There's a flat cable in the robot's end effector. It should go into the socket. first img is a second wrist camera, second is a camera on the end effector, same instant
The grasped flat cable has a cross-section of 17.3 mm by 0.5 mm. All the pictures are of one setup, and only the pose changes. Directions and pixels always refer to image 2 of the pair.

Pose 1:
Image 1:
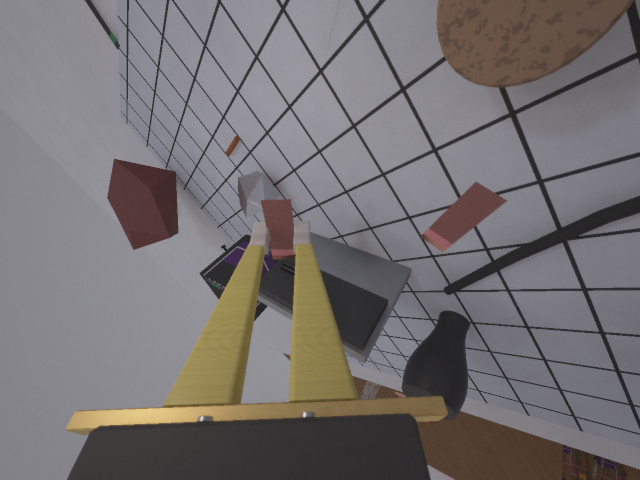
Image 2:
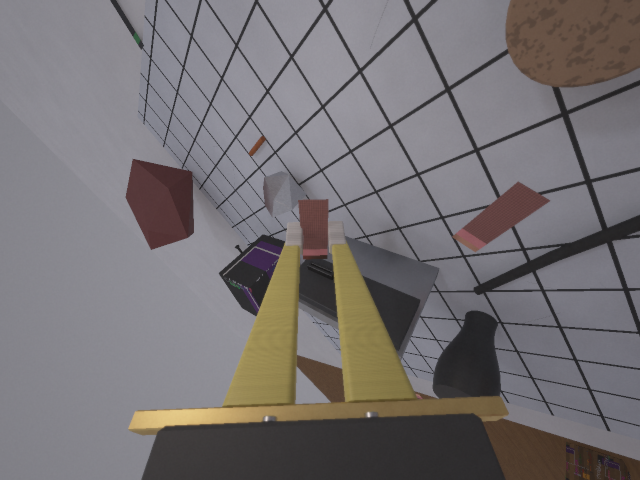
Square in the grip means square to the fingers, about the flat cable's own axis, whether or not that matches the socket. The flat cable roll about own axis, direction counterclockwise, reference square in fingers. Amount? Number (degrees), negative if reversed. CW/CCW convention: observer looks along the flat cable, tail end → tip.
0
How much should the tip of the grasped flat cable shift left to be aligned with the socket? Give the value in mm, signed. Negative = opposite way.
-2.8
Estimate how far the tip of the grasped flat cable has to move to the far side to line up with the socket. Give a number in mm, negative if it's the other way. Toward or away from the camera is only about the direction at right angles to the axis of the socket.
2.4

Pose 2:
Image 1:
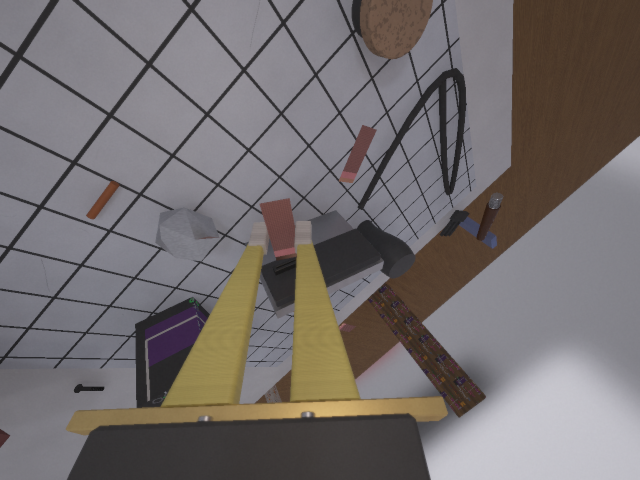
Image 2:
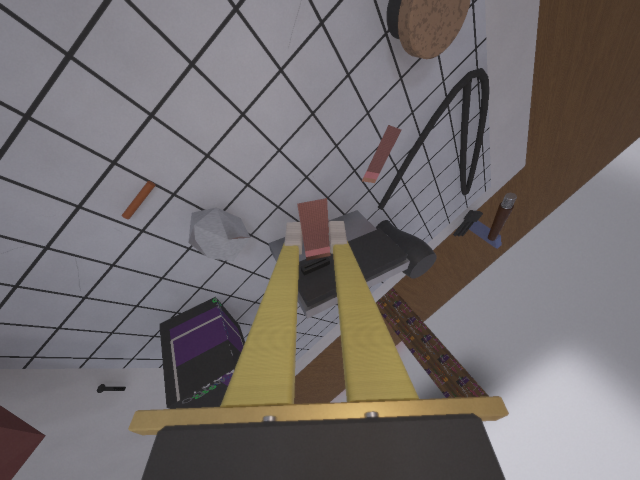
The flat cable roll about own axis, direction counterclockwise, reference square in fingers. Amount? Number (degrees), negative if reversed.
10
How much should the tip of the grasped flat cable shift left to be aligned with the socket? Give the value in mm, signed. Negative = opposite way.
2.5
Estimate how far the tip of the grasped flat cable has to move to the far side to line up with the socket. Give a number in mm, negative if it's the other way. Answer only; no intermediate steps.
5.5
